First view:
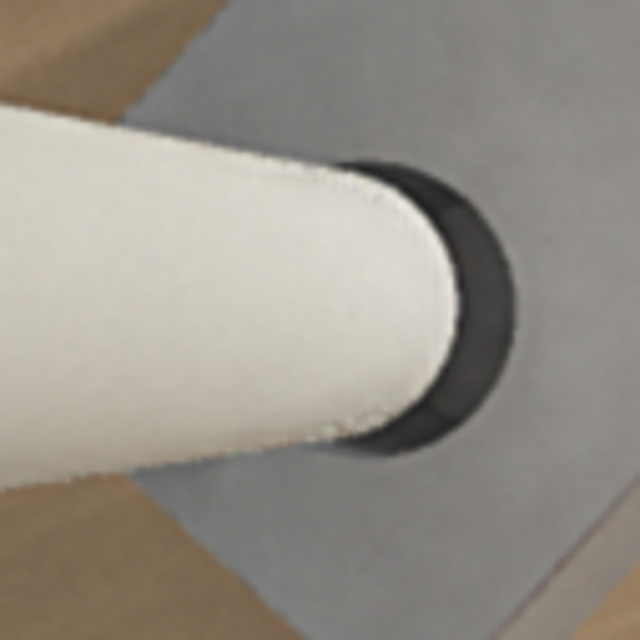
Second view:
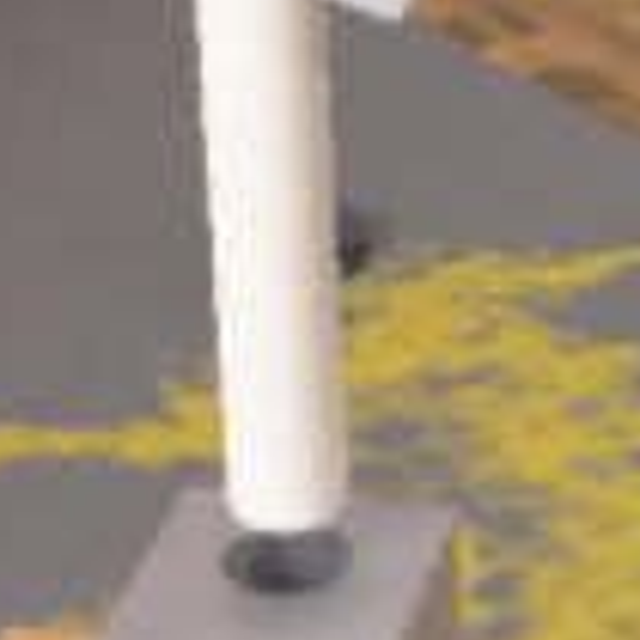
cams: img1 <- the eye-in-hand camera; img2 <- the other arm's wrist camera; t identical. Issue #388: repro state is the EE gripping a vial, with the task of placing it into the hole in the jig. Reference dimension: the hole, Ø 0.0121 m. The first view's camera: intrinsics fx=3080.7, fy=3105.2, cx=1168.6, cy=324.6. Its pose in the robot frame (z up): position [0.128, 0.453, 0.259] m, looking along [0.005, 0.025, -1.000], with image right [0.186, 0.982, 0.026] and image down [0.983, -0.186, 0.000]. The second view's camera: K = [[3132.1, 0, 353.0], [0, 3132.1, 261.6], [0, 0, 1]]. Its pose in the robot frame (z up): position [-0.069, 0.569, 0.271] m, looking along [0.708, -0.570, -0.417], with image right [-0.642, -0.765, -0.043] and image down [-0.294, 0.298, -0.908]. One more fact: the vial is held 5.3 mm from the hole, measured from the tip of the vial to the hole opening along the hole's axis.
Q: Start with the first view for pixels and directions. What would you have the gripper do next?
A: It's lined up and straight, so guide it straight in.
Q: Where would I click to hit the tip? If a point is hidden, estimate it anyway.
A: [328, 304]
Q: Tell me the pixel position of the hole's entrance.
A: [367, 310]
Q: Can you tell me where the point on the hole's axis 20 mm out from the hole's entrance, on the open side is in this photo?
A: [231, 307]
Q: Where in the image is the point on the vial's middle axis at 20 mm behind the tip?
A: [175, 301]
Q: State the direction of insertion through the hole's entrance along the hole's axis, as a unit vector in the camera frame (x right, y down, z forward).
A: [-0.03, 0.00, 1.00]
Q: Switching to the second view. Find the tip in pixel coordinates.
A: [289, 505]
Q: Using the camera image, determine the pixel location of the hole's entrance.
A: [288, 558]
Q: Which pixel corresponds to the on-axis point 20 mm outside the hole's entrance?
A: [276, 355]
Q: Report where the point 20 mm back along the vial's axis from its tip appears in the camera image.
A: [277, 298]
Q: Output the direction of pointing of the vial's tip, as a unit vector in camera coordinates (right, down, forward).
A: [0.04, 0.91, 0.41]
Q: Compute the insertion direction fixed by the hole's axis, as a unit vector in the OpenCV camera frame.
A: [0.04, 0.91, 0.42]
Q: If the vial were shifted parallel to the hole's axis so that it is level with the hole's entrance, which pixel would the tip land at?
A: [292, 558]
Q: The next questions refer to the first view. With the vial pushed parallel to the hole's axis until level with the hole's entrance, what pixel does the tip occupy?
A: [360, 305]
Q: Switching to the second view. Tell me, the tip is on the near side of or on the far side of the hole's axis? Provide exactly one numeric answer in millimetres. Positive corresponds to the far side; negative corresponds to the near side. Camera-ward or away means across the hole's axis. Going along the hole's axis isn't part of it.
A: 0
